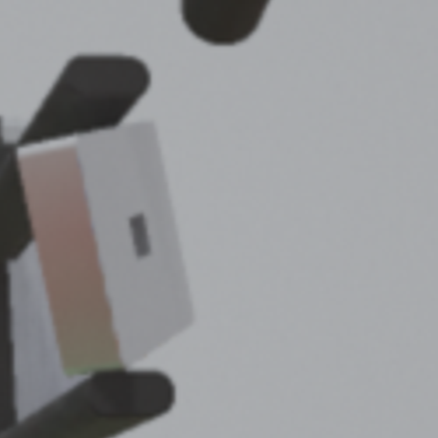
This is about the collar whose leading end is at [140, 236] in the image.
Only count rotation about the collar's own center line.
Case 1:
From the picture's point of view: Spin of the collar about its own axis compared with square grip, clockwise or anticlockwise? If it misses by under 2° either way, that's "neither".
anticlockwise

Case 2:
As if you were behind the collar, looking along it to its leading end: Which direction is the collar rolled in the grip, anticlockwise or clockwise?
clockwise

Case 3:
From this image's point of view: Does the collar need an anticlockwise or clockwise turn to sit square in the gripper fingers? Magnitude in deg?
20° clockwise
